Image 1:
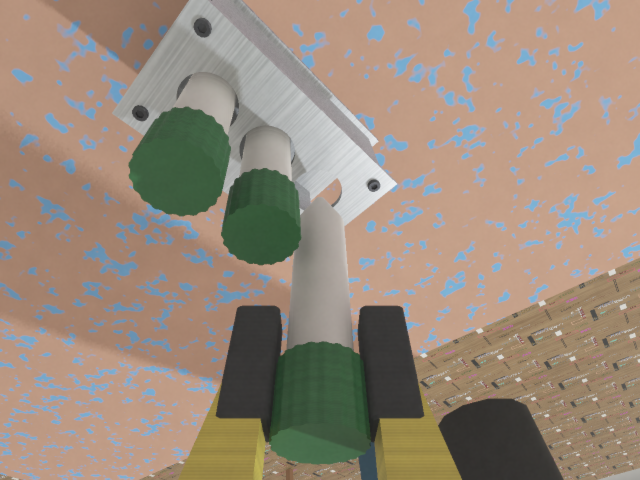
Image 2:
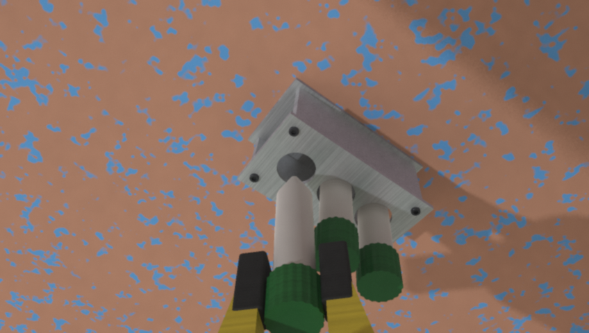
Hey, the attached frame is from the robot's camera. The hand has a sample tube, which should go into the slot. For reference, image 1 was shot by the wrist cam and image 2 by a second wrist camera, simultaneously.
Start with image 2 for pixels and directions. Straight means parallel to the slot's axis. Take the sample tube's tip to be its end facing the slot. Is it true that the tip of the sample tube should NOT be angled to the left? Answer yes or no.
yes
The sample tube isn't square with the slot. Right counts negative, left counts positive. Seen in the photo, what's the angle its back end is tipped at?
-4°
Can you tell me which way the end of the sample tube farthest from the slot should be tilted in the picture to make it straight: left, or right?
Left
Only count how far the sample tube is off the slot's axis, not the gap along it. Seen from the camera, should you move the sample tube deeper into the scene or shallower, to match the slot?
Shallower
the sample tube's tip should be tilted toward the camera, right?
yes
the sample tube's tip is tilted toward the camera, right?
no
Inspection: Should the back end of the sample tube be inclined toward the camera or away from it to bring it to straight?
The back end should be inclined 2° away from the camera.
